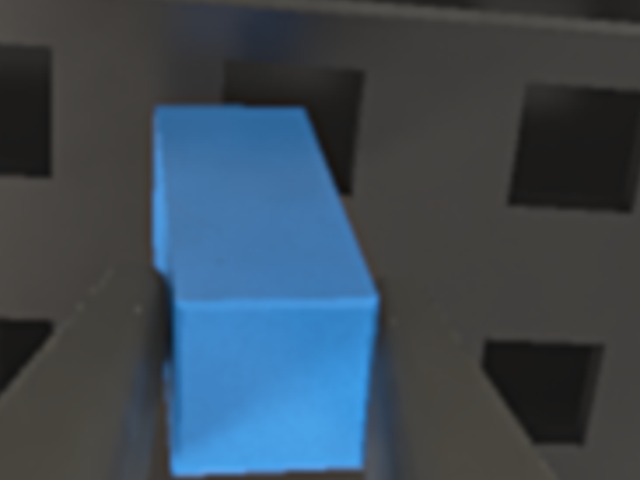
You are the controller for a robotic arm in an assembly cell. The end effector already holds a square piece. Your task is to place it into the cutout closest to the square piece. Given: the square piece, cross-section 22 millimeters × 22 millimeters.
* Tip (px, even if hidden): (227, 173)
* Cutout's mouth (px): (290, 130)
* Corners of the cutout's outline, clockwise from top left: (224, 59), (366, 70), (352, 197), (217, 189)
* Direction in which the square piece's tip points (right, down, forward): [-0.21, -0.41, 0.89]
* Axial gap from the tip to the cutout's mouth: 13.8 mm
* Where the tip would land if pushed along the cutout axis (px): (228, 139)

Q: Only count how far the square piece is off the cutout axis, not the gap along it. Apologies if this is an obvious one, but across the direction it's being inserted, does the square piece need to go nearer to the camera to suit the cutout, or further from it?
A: nearer

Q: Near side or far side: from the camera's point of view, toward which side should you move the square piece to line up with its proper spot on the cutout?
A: Near side

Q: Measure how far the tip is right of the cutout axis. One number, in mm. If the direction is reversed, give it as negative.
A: -10.1

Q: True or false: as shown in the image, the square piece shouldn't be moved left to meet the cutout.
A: True

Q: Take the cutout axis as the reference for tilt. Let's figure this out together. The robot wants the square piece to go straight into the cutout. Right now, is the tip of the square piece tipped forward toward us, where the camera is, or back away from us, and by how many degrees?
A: Back away from us, 3 degrees.

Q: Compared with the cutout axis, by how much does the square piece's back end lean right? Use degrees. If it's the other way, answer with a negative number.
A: 5

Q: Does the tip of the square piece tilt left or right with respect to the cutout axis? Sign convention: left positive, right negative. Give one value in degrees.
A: 5

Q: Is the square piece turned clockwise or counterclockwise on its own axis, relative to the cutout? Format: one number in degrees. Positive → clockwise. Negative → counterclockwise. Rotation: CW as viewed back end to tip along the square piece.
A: -1
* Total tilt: 6°
